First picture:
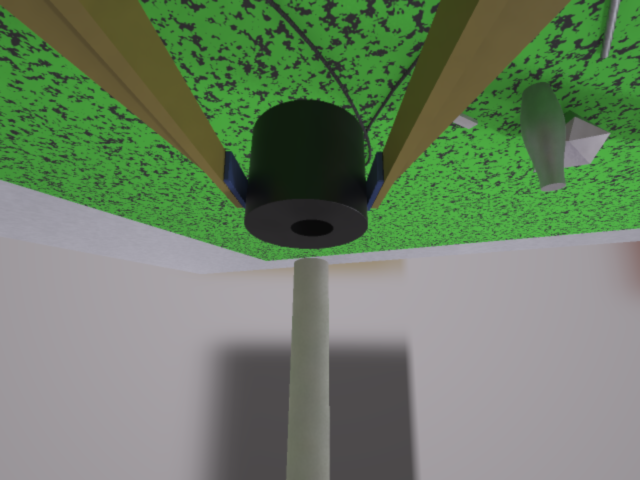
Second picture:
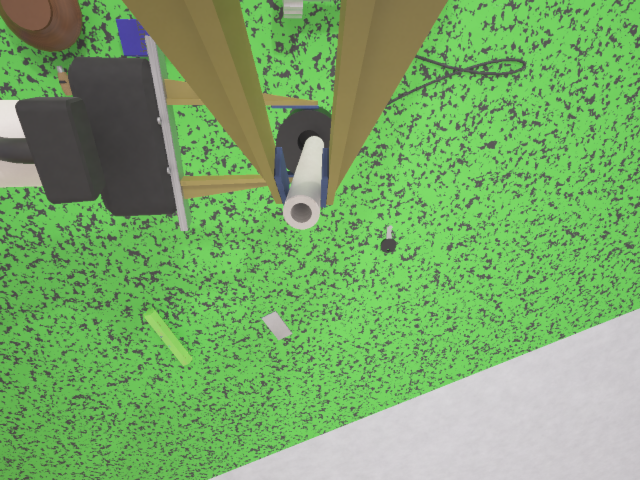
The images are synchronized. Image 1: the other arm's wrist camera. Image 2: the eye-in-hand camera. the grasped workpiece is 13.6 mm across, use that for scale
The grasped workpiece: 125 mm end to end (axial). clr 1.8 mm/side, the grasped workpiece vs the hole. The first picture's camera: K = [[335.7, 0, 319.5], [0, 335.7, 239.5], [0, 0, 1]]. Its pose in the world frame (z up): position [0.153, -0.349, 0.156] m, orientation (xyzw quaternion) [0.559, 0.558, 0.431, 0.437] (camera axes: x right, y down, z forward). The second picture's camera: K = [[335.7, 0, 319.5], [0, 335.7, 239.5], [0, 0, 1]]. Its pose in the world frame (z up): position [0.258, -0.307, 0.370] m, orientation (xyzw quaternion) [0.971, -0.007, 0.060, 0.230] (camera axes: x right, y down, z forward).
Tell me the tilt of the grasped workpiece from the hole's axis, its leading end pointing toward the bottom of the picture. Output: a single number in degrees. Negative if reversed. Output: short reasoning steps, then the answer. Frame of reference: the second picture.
Leading end at [314, 146]
50 mm back along its center line: [310, 163]
If it were straight, that would be at [312, 163]
The difference has a component of 0.0 px toward the top of the picture
At about 1.76 px/mm, that's 0.0 / 1.76 = 0.0 mm
Its tail end leans asin(0.0 / 50) = 0° that way
So: 0

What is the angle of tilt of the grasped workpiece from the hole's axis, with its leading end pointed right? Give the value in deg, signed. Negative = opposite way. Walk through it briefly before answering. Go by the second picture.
Leading end at [314, 146]
50 mm back along its center line: [310, 163]
If it were straight, that would be at [312, 163]
The difference has a component of 1.8 px left
At about 1.77 px/mm, that's 1.8 / 1.77 = 1.0 mm
Its tail end leans asin(1.0 / 50) = 1° that way, so its leading end points right
So: +1

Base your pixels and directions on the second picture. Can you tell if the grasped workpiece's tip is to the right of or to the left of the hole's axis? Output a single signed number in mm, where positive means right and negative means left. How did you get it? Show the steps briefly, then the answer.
Leading end at [314, 146], hole at [309, 142]
Gap along the axis ≈ 13.3 mm
Pushed straight in, it lands at [314, 142]
Its miss has a component of 5.6 px right
Scale that way ≈ 1.36 px/mm
Offset = 5.6 / 1.36 = 4.1 mm
So: +4.1
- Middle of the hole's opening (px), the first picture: [312, 228]
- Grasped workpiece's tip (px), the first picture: [311, 263]
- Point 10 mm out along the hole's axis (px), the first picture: [311, 252]
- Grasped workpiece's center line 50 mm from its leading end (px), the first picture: [309, 403]
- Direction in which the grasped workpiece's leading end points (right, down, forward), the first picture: [0.01, -0.92, 0.38]
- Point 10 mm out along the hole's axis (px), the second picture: [308, 144]
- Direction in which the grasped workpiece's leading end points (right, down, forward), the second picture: [0.02, -0.45, 0.89]
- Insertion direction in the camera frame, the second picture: [0.00, -0.45, 0.89]
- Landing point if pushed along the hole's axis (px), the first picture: [311, 232]
